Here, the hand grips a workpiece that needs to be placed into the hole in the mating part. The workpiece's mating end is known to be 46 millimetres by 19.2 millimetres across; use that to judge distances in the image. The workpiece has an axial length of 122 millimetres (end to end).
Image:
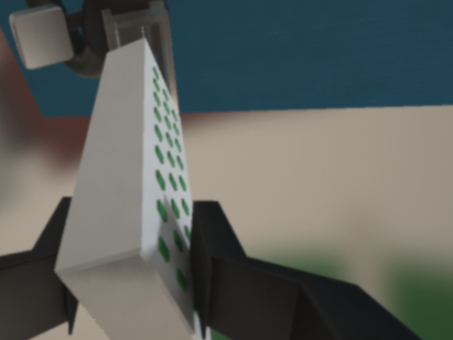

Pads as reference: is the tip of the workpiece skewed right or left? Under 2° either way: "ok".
ok
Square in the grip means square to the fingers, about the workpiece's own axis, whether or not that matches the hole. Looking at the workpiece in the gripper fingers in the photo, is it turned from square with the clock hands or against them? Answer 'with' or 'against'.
against
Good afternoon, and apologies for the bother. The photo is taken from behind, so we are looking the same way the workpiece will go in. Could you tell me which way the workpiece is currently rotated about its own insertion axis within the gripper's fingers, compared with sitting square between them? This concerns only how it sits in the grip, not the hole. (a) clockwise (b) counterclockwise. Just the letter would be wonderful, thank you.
b
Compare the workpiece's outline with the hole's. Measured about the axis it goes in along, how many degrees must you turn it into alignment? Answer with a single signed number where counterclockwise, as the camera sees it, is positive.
-15 degrees
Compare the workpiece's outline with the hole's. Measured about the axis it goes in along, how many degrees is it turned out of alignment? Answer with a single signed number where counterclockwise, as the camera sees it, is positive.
+15 degrees
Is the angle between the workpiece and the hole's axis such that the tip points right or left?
right
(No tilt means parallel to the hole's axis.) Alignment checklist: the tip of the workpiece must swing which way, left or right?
left
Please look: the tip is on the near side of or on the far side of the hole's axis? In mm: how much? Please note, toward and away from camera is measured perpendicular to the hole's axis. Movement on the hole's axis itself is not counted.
1.4 mm to the far side
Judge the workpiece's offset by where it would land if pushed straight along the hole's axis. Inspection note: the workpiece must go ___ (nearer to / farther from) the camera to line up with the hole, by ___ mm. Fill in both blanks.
Nearer to, 1.4 mm
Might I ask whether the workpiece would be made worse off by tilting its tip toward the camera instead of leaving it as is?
Yes
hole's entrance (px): (145, 74)
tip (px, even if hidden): (145, 86)
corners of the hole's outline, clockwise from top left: (117, 32), (159, 24), (169, 111), (132, 117)
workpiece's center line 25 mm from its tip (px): (144, 111)
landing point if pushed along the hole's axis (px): (142, 77)
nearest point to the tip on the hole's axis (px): (148, 82)
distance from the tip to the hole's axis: 2.4 mm
